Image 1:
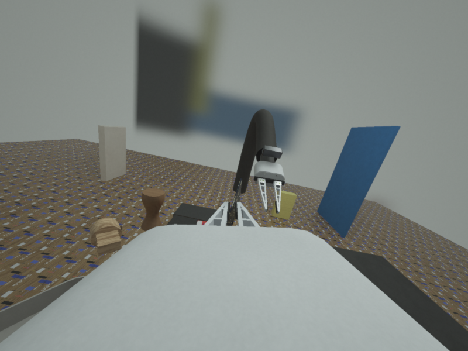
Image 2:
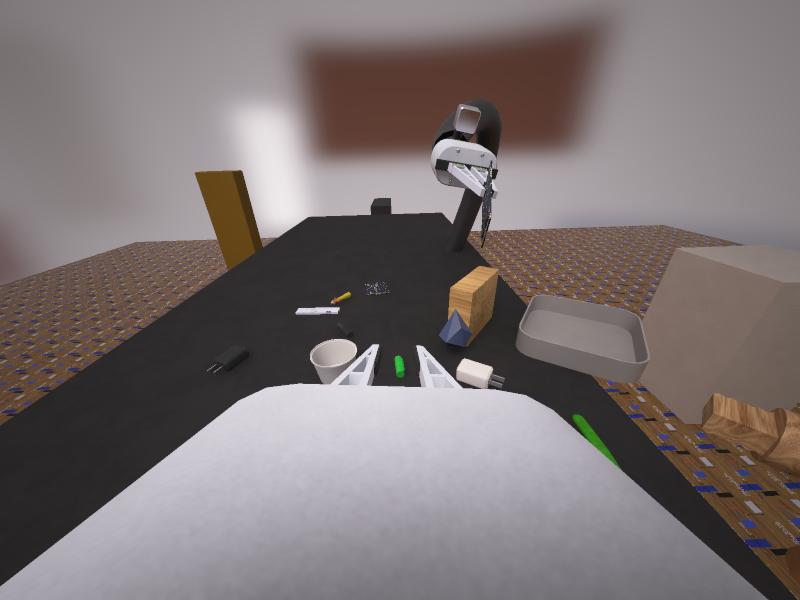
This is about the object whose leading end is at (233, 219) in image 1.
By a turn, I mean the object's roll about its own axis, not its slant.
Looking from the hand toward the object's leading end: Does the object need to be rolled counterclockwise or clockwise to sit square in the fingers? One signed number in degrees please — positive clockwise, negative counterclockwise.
-16
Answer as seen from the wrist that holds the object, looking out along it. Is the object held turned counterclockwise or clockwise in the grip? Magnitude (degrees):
16 deg clockwise
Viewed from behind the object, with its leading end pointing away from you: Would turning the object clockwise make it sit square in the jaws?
no
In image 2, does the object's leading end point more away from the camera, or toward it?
toward
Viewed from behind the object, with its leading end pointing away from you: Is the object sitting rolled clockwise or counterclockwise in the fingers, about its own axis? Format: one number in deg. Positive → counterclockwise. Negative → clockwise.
-16
